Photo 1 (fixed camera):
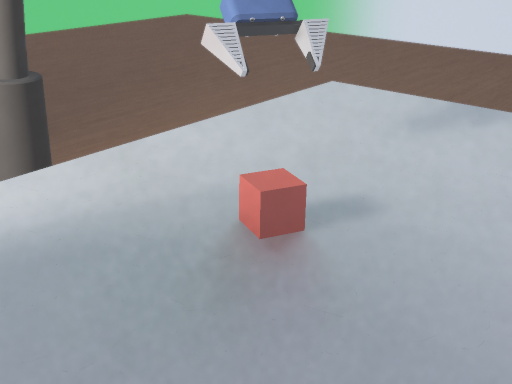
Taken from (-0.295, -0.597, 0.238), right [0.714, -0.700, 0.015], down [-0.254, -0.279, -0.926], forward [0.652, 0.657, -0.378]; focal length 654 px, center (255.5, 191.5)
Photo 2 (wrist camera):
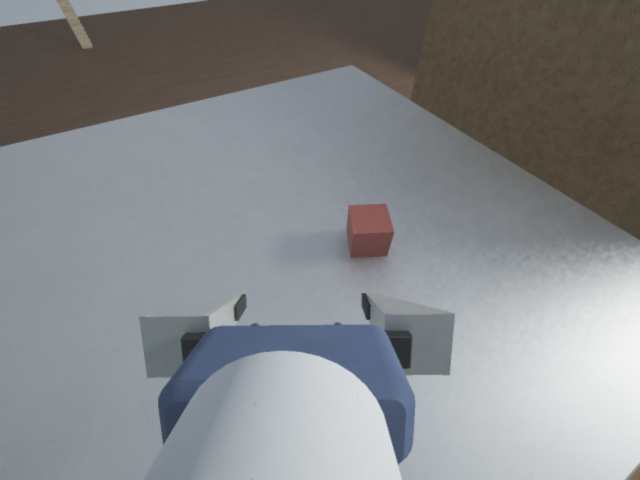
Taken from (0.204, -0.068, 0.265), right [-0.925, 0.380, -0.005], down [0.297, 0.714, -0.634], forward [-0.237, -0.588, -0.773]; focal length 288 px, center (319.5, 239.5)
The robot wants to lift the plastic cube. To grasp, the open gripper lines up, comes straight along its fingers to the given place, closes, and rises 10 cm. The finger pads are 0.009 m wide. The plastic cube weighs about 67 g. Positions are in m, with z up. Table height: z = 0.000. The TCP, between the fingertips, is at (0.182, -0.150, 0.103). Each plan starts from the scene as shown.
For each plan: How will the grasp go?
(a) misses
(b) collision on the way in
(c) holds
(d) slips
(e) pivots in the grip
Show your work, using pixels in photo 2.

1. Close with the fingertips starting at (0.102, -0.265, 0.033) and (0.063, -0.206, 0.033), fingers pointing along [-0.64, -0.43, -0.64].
Open fingertips: (338, 218) and (397, 246)
Their height above the table: 0.033 m
Way in: clear.
The fingers overlap it by 0.019 m from their tips.
They meet a corner or a slope.
That's too steep for friction to hold.
Answer: d

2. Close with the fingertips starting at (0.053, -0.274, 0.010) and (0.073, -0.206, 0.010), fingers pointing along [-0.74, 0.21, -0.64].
Open fingertips: (370, 215) and (385, 262)
Their height above the table: 0.010 m
Way in: clear.
The fingers overlap it by 0.047 m from their tips.
Width at the pads: 0.042 m
Once gripped, the pads press on it head-on.
Weight: about 67 g
Center of mass: (368, 231)
The pads can hold that.
Answer: c

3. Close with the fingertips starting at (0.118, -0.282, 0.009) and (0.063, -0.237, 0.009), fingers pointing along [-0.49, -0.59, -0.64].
Open fingertips: (319, 226) and (378, 239)
Their height above the table: 0.009 m
Way in: a finger hits the plastic cube at (379, 240).
Answer: b

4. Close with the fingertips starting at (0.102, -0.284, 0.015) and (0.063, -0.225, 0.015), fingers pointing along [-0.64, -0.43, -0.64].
Open fingertips: (330, 218) and (385, 243)
Their height above the table: 0.015 m
Way in: a finger hits the plastic cube at (384, 241).
Answer: b

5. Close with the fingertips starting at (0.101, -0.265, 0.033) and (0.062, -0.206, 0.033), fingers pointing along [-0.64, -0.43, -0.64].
Open fingertips: (338, 218) and (398, 246)
Their height above the table: 0.033 m
Way in: clear.
The fingers overlap it by 0.019 m from their tips.
They meet a corner or a slope.
That's too steep for friction to hold.
Answer: d
